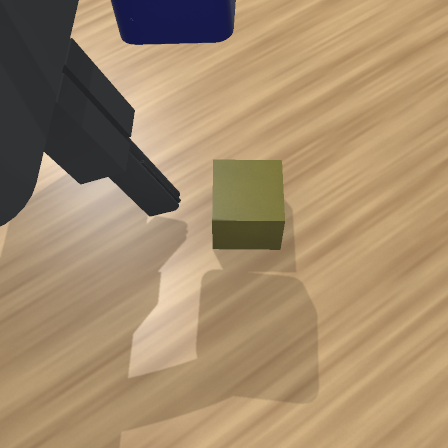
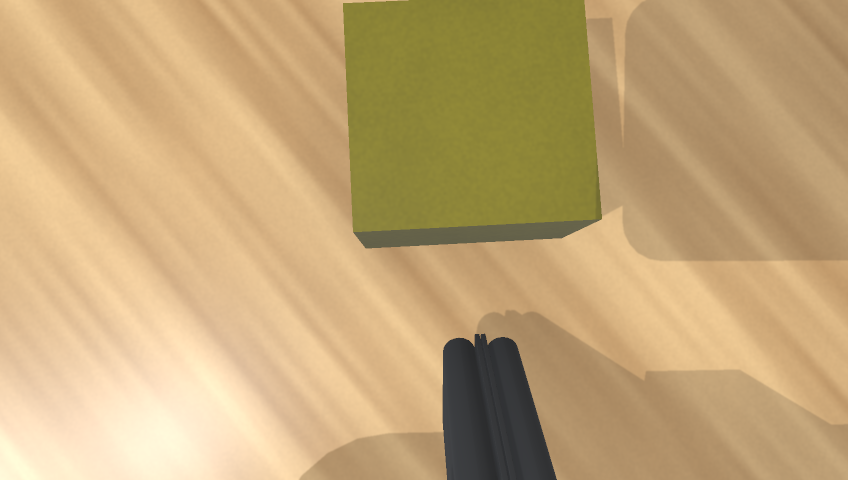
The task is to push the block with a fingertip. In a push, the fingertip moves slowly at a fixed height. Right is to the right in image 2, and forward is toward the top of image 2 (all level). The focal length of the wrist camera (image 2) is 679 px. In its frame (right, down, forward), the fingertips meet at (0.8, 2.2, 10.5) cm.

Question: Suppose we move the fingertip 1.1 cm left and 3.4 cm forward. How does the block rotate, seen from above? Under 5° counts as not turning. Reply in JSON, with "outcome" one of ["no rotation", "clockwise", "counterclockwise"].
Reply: {"outcome": "clockwise"}

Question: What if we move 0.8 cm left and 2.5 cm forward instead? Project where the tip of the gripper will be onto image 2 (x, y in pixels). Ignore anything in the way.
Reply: (426, 224)

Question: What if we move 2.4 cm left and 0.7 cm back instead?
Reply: (320, 426)

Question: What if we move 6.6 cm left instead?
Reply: (49, 383)
